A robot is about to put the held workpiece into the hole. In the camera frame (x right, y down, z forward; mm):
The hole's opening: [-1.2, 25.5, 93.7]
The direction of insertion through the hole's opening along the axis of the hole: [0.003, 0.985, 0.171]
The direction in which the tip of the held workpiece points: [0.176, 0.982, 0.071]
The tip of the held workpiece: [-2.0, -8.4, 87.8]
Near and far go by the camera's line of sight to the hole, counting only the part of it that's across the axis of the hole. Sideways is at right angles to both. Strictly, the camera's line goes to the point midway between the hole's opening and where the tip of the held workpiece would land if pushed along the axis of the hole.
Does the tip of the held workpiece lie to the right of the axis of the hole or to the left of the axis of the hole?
Left
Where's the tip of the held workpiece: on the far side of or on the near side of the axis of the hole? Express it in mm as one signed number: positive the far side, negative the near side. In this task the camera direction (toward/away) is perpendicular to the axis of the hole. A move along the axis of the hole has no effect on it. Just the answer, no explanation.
0.0
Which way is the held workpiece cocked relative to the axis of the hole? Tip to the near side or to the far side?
Near side
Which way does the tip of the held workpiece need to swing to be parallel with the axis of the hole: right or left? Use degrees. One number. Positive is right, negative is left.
-10
